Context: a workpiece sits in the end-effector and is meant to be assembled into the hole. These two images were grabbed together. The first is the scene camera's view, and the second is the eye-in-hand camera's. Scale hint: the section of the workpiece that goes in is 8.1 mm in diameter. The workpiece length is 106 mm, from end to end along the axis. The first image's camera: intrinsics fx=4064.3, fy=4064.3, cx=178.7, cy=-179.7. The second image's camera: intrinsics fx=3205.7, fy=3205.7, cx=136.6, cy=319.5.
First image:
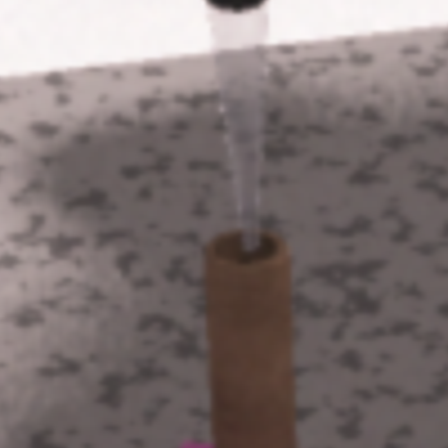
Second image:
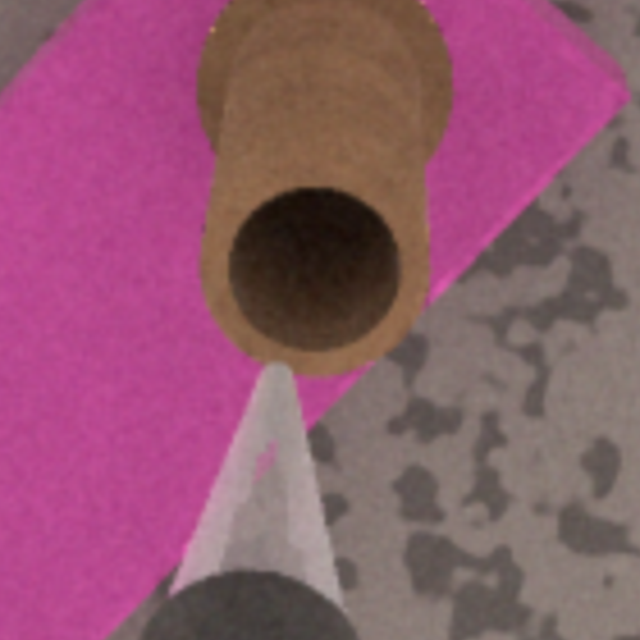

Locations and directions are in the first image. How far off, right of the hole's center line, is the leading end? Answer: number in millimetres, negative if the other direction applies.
0.5

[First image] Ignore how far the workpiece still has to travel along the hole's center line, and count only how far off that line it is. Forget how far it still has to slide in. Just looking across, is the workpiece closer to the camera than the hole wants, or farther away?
closer

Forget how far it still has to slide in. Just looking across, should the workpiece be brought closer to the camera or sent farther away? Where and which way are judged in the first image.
farther away

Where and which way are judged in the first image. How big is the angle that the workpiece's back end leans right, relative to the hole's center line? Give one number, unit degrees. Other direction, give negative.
-0.4
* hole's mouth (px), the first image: (246, 247)
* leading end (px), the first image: (250, 248)
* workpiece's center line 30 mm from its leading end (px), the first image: (239, 39)
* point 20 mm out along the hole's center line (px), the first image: (240, 111)
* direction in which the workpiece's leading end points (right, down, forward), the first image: [0.05, 0.93, 0.37]
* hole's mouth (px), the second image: (314, 269)
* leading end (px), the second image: (276, 378)
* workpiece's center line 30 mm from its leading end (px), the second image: (255, 615)
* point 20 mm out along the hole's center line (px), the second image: (307, 407)
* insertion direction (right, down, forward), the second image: [0.07, -0.31, 0.95]
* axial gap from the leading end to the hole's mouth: 2.6 mm
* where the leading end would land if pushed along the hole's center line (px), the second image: (278, 360)
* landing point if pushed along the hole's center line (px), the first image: (250, 266)
